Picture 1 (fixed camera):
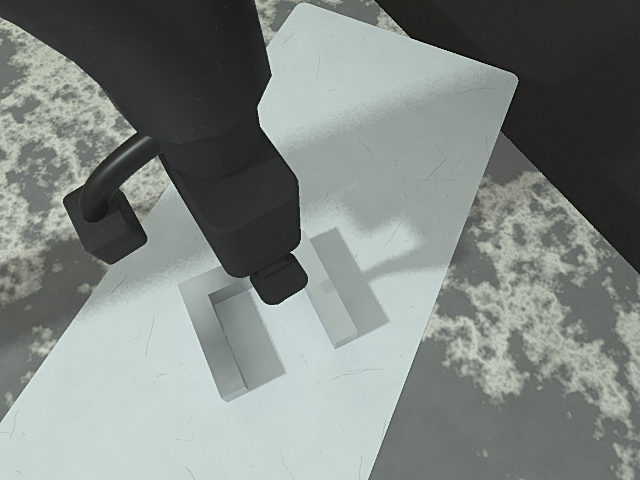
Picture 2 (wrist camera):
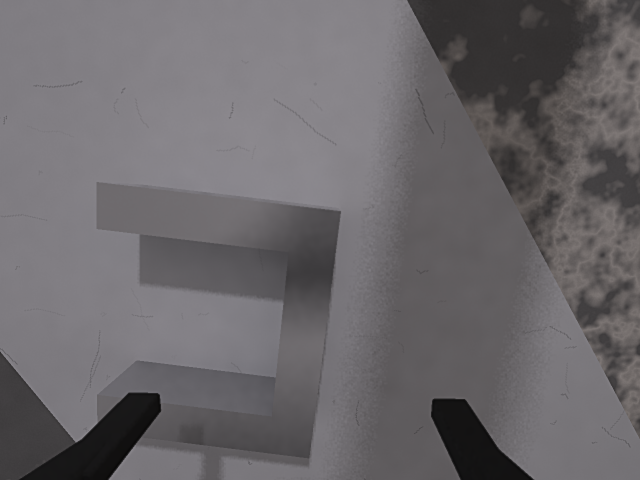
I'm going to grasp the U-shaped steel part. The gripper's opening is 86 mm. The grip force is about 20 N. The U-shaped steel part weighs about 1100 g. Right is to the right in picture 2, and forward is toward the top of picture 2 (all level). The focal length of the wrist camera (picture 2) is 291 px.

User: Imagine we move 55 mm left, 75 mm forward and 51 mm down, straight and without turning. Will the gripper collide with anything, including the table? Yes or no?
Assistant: Yes

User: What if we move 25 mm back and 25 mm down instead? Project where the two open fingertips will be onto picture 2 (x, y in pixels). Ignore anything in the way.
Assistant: [199, 413] and [406, 417]

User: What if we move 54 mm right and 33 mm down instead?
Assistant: [328, 350] and [533, 353]

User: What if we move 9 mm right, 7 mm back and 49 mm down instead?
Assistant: [237, 344] and [413, 347]
